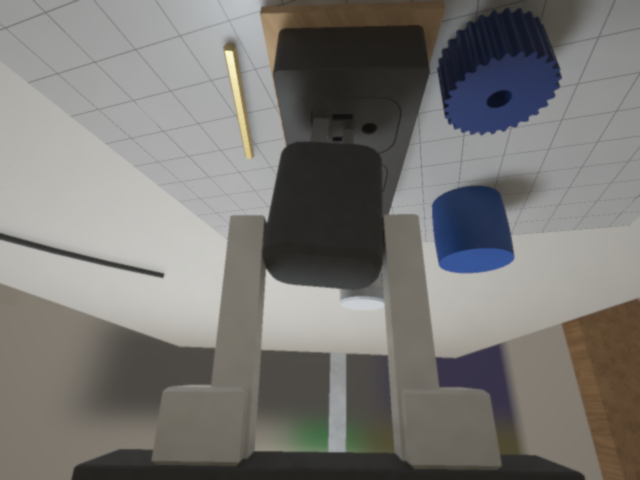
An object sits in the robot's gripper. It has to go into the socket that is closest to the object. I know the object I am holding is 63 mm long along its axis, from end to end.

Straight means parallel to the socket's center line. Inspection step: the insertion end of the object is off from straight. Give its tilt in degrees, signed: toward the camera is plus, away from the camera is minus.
-5°

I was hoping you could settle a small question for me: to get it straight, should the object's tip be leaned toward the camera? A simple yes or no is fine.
Yes

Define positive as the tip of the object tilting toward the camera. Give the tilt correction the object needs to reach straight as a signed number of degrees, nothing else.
5

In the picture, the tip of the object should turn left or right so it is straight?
left

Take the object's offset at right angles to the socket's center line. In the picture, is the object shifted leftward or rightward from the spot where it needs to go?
It's shifted leftward.

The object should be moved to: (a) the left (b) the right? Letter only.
b
